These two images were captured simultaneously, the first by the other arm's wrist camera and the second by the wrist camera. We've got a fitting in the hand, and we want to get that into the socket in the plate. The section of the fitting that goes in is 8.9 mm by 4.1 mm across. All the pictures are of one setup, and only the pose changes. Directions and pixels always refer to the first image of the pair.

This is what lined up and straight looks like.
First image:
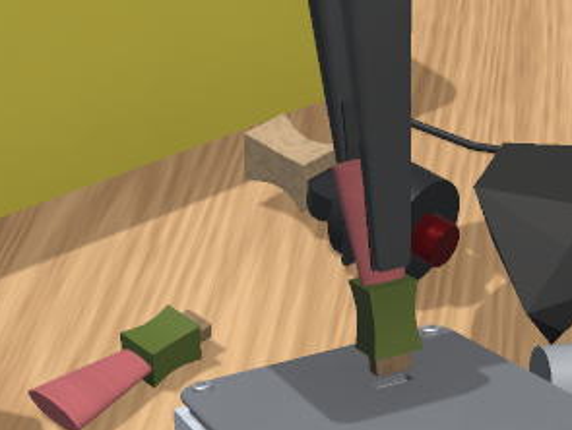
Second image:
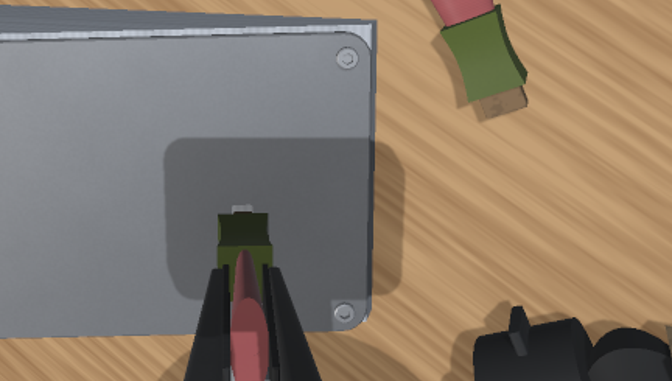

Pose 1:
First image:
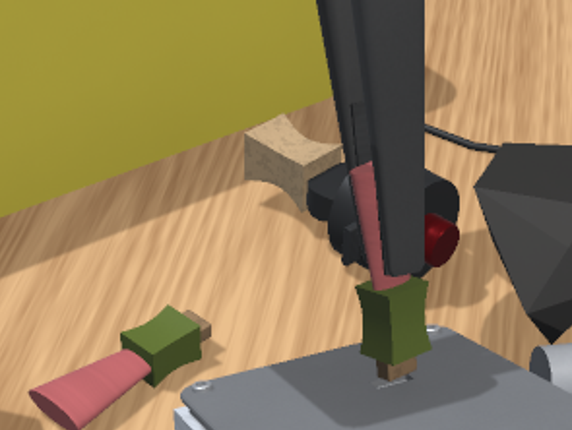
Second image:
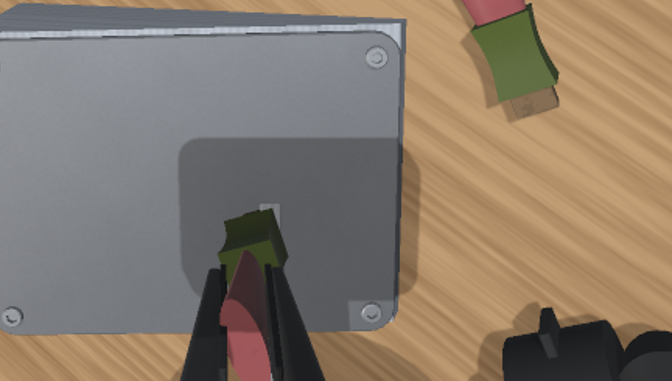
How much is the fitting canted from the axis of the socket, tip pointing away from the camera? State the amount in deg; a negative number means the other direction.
3

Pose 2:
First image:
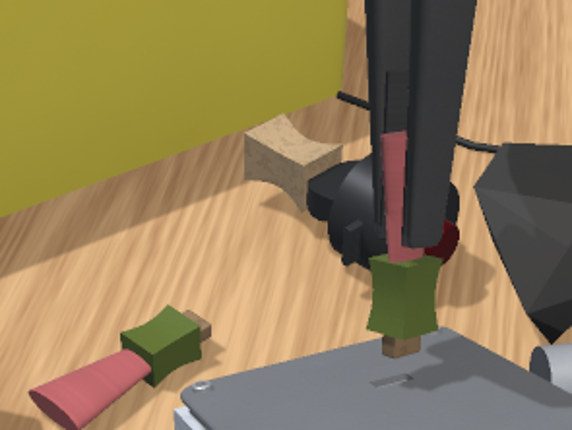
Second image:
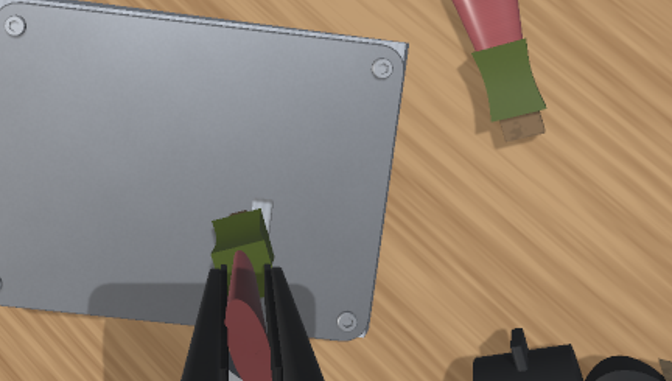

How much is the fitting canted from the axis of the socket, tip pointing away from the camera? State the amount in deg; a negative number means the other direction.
-3

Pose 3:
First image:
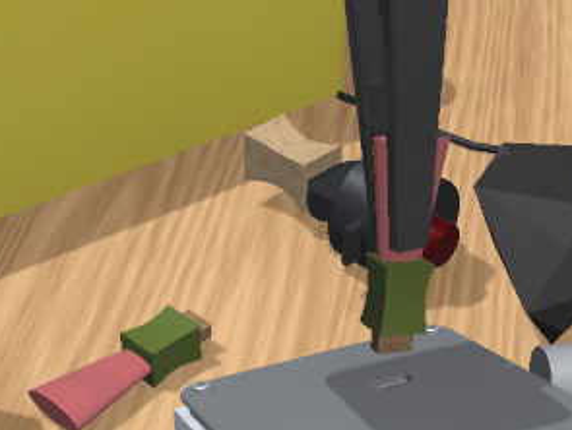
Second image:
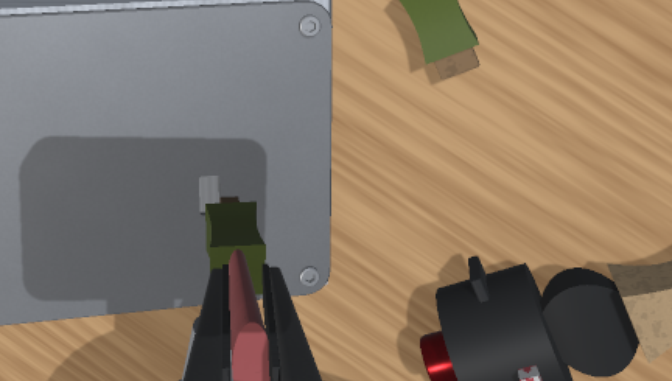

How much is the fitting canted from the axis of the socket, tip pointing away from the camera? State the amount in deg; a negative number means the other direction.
1

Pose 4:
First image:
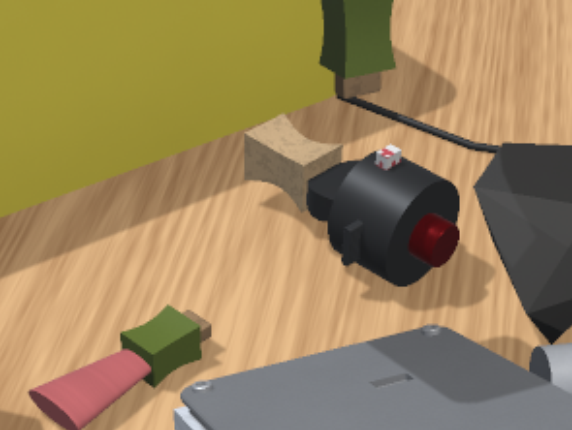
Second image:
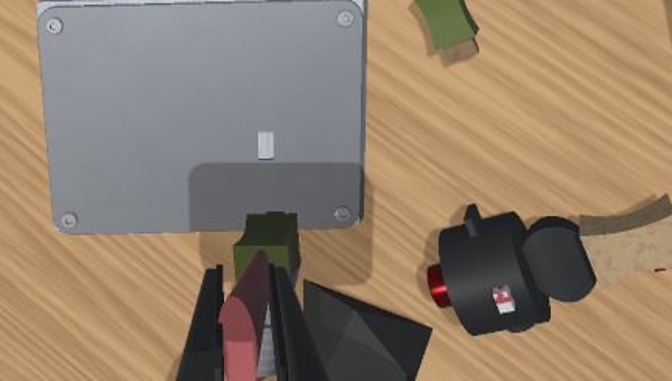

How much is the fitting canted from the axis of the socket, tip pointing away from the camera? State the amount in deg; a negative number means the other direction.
11

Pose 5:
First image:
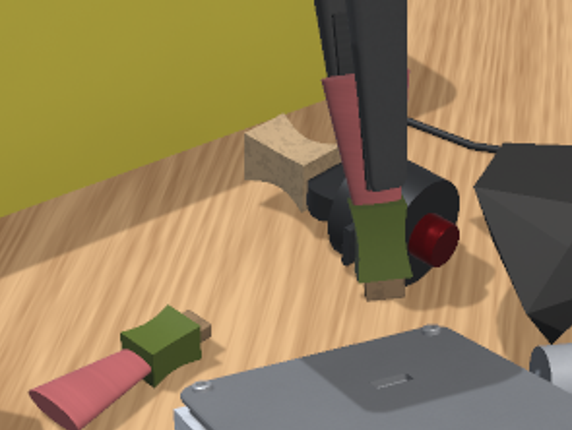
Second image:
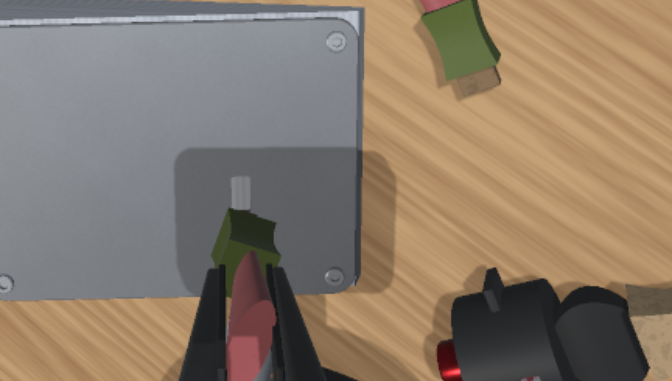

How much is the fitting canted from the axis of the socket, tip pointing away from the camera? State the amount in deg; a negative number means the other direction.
0
